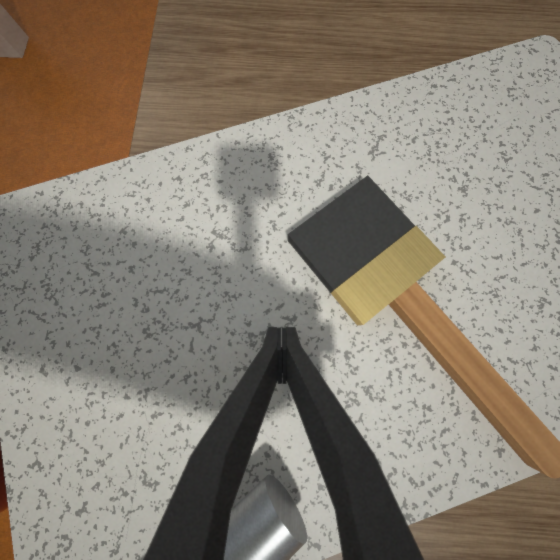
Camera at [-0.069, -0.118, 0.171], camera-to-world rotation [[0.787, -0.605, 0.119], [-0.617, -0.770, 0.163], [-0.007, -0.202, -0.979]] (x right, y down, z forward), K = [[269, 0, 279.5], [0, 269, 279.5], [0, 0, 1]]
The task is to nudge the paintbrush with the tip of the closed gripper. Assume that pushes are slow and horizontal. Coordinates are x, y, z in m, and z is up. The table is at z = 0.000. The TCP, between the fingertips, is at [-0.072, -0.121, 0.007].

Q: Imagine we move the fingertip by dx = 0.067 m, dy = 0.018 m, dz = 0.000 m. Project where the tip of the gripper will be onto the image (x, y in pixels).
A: [347, 253]

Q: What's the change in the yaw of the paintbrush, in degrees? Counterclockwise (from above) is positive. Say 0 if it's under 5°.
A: -17
